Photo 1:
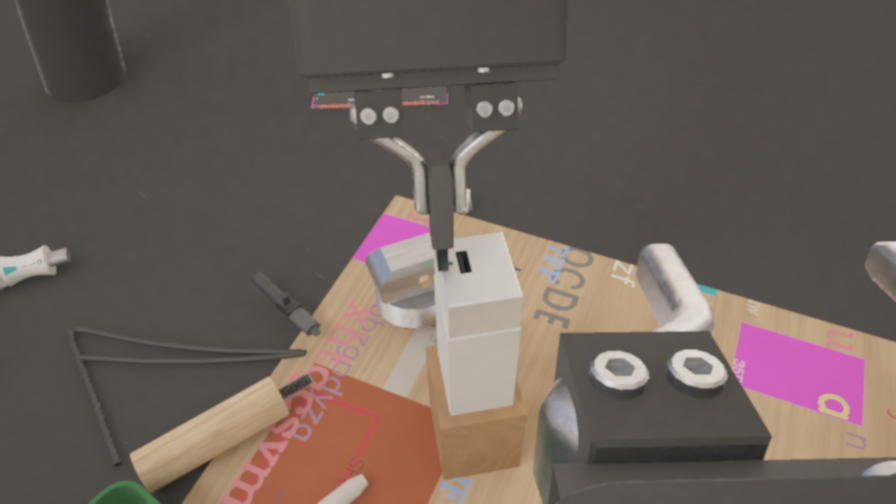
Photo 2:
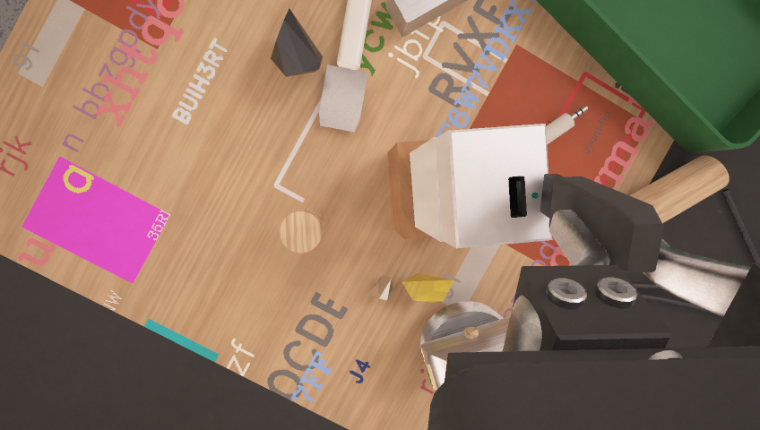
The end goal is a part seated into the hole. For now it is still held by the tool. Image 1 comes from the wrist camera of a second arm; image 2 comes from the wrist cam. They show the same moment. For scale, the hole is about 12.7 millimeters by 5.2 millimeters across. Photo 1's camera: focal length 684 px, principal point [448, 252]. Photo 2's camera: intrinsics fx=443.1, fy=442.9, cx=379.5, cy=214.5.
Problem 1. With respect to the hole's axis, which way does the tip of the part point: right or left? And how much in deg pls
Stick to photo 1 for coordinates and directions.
Left, 0.3 degrees

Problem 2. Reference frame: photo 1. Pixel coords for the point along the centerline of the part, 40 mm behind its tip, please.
[440, 179]

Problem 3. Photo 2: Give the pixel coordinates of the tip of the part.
[548, 193]

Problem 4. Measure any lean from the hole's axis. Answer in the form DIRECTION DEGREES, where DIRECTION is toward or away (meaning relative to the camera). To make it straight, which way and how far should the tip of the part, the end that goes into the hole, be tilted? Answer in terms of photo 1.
away 13.0

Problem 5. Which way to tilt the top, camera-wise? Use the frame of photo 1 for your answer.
Toward the camera.

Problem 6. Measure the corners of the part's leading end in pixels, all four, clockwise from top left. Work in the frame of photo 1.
[435, 255], [446, 254], [449, 271], [438, 272]

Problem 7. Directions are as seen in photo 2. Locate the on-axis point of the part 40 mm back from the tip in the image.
[621, 235]

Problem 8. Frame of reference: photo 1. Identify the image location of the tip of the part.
[442, 263]

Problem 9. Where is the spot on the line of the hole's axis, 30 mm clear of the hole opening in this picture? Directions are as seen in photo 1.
[463, 211]

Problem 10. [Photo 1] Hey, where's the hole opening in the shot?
[463, 261]

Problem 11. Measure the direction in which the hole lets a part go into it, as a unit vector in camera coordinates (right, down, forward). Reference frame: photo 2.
[-0.06, -0.06, 1.00]

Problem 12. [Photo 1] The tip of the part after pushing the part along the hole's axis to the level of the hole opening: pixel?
[442, 265]

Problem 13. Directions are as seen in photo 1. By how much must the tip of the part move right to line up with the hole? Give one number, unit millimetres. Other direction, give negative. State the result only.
9.0

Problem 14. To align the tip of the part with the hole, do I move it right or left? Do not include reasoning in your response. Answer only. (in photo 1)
Right

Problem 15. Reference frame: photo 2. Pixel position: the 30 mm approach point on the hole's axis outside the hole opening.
[563, 198]

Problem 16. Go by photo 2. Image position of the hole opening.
[517, 196]

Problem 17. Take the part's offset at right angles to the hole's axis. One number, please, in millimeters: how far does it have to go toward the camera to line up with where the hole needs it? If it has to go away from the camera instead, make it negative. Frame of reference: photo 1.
-2.0 mm

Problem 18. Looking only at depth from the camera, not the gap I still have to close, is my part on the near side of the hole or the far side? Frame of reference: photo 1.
It's on the near side.

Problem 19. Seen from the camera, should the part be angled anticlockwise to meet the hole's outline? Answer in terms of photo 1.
Yes

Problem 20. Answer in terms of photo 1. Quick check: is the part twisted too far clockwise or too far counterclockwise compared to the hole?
clockwise

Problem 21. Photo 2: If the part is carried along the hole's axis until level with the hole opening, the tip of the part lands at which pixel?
[546, 193]

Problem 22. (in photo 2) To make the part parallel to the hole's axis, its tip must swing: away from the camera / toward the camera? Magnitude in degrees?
Toward, 1.1 degrees

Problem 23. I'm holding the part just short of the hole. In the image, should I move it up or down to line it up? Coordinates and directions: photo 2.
down

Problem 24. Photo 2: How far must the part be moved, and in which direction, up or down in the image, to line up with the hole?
1.4 mm down

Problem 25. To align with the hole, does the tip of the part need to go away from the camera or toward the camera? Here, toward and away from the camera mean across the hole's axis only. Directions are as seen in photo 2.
Toward

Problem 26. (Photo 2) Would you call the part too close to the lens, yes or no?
No
